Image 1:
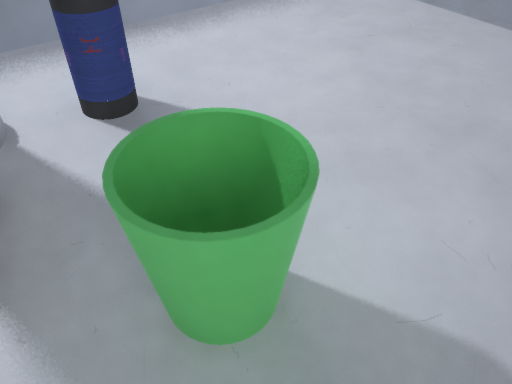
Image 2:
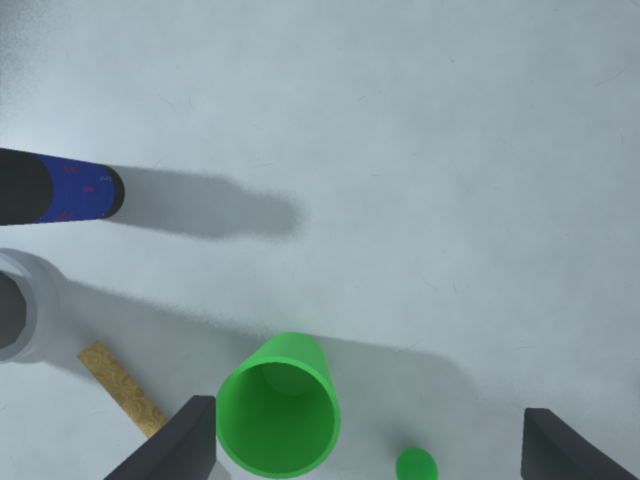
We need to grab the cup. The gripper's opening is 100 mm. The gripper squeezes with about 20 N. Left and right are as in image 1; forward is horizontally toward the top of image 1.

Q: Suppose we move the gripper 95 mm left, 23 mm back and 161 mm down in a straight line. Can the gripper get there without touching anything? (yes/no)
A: no
